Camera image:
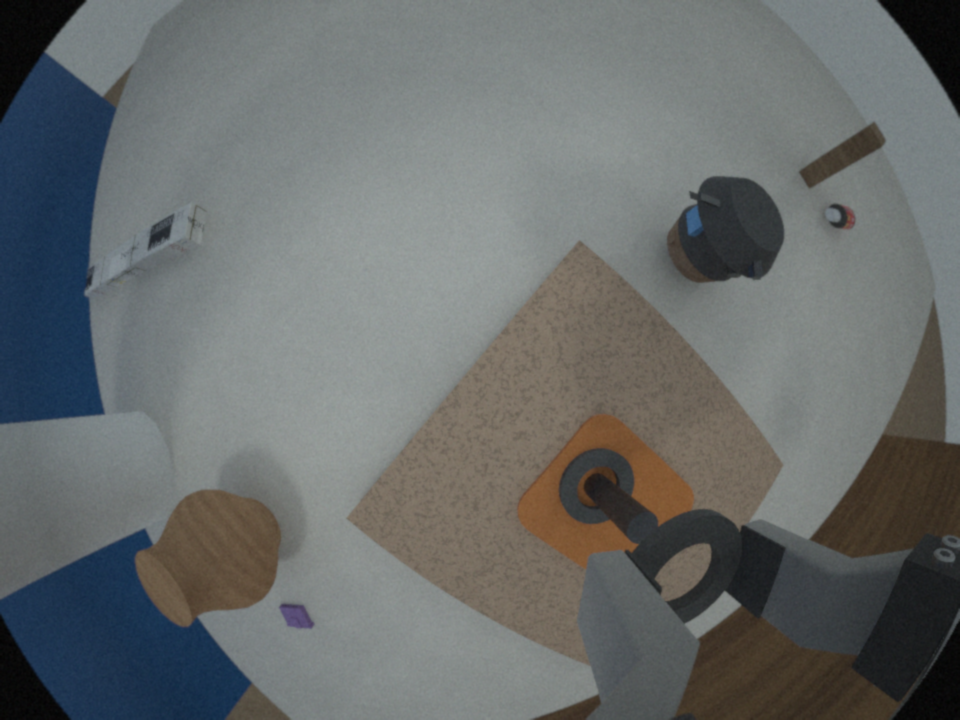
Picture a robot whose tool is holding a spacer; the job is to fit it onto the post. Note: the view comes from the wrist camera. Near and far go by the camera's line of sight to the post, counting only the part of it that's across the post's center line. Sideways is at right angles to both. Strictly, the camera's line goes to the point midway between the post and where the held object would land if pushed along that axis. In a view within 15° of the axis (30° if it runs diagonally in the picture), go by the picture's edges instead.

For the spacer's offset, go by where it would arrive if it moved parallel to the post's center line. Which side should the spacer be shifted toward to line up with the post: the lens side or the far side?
the far side

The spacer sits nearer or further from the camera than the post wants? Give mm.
Nearer, 2.4 mm.

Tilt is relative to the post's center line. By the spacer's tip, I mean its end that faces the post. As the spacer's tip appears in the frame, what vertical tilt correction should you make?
Tip tilted down

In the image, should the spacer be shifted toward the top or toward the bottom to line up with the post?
Toward the top

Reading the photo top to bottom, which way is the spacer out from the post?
Toward the bottom

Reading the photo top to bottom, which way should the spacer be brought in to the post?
Toward the top
